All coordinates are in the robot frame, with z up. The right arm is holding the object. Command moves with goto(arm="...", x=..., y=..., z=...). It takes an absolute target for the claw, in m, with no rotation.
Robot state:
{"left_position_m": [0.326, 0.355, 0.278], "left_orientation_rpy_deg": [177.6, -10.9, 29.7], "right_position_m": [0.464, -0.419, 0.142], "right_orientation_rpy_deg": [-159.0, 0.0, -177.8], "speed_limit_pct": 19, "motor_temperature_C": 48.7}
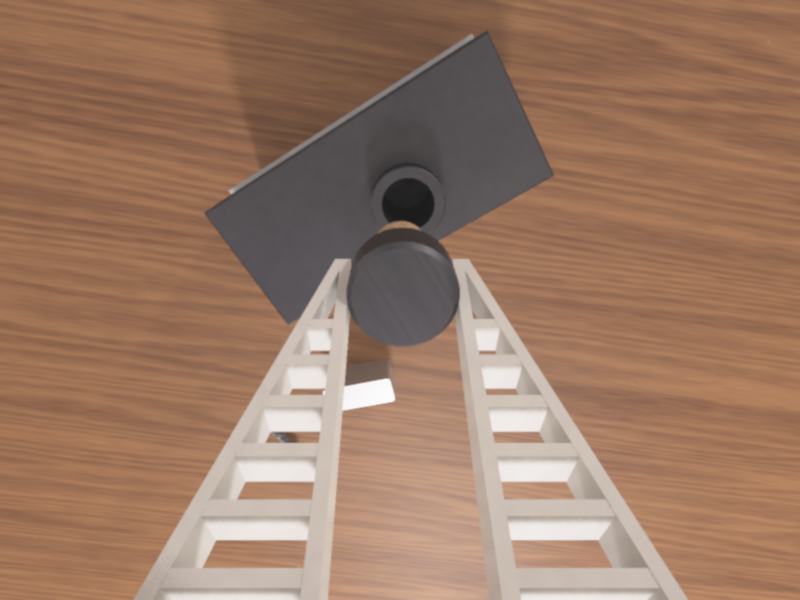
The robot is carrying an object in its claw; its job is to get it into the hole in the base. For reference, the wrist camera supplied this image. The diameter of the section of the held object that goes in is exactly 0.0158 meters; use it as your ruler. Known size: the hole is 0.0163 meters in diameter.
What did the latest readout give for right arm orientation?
[-159.0, 0.0, -177.8]
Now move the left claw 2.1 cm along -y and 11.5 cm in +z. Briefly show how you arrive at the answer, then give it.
Now at [0.326, 0.355, 0.278]
Move by [0.000, -0.021, 0.115]
x: 0.326 + 0.000 = 0.326
y: 0.355 - 0.021 = 0.334
z: 0.278 + 0.115 = 0.393
=> goto(arm="left", x=0.326, y=0.334, z=0.393)
